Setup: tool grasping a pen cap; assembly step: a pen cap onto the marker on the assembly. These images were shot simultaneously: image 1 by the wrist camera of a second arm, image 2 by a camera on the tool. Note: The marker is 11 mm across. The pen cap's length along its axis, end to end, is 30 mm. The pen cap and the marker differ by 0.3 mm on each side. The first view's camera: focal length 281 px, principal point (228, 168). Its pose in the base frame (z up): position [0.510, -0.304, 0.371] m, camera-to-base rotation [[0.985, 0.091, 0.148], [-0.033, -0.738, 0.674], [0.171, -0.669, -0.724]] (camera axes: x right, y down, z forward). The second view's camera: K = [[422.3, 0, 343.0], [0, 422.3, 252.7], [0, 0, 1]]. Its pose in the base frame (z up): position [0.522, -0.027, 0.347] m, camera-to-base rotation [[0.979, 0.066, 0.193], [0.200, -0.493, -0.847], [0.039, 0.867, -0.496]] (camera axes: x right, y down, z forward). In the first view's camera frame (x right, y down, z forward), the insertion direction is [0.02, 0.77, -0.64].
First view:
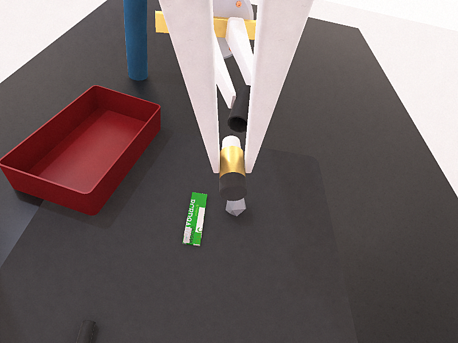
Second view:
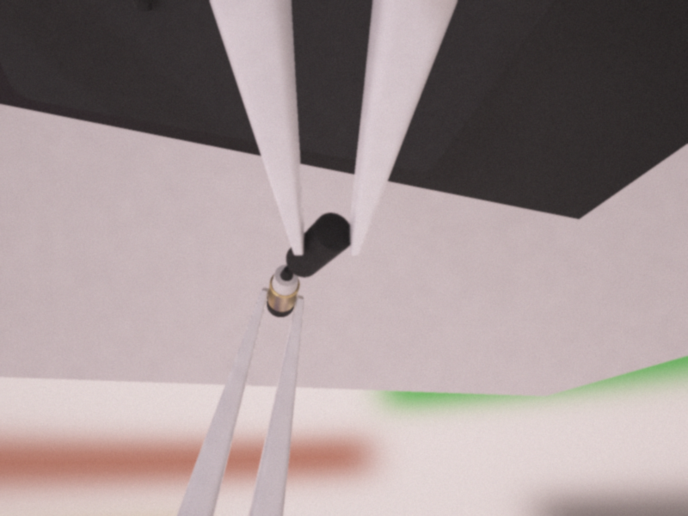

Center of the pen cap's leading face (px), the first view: (238, 124)
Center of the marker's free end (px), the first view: (230, 134)
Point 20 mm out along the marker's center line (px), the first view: (229, 112)
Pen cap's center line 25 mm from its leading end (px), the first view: (246, 98)
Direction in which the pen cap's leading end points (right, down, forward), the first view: [-0.23, 0.78, -0.58]
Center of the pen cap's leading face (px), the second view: (302, 260)
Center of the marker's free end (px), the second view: (287, 269)
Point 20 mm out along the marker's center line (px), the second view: (292, 246)
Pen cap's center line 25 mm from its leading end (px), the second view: (328, 237)
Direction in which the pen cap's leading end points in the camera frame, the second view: [-0.43, 0.34, 0.84]
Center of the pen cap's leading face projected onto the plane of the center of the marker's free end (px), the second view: (299, 270)
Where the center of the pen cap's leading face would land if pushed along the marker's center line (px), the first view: (239, 135)
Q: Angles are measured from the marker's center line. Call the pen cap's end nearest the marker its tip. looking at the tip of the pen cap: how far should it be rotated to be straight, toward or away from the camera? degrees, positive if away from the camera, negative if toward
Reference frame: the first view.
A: -2°
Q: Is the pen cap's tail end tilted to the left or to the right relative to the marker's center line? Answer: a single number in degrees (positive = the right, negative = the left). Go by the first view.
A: 15
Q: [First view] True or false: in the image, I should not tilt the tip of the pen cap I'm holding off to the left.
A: True
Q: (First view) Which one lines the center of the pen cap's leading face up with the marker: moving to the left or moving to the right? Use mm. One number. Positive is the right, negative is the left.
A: -4.7
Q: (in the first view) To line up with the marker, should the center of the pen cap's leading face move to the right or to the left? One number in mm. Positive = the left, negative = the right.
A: 4.7
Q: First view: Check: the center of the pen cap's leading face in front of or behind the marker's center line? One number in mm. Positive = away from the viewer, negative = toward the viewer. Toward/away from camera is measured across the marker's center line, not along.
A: 0.8
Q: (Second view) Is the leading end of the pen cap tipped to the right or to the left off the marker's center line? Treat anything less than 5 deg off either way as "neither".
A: Left
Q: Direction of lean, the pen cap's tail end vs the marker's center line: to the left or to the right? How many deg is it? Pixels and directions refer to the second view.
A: Right, 15 deg
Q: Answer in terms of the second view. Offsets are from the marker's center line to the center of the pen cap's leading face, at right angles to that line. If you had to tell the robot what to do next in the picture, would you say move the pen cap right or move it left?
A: I'd say move it left.
